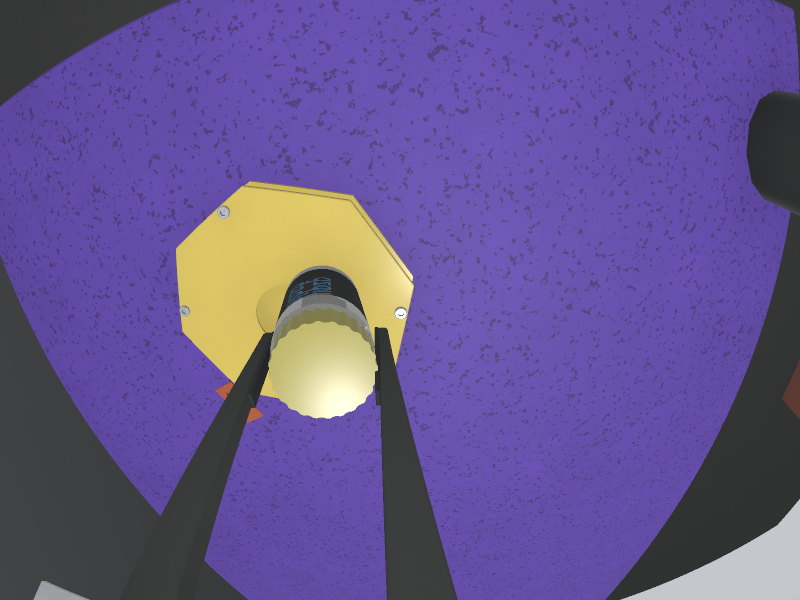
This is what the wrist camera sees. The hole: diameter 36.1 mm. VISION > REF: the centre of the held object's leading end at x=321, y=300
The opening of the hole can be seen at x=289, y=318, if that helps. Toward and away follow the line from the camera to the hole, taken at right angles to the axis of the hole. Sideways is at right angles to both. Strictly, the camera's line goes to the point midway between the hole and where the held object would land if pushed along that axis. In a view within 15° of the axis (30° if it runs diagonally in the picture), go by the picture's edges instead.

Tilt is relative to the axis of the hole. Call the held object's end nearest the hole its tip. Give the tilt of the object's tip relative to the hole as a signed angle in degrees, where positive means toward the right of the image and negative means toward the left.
-5°
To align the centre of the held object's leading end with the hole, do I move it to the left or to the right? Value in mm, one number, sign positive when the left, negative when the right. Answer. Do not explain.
12
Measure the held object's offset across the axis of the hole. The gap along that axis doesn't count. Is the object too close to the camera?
Yes.
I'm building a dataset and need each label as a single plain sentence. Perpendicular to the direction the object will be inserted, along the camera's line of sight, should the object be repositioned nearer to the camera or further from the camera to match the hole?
It should be repositioned further from the camera.
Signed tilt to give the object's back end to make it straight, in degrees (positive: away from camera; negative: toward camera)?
+14°
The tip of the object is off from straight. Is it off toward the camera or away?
away
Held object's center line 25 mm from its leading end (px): x=322, y=318
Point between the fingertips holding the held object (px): x=325, y=335
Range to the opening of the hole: 20.0 cm
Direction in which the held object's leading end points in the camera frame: [-0.17, -0.28, 0.94]
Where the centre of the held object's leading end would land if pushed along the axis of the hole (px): x=323, y=296
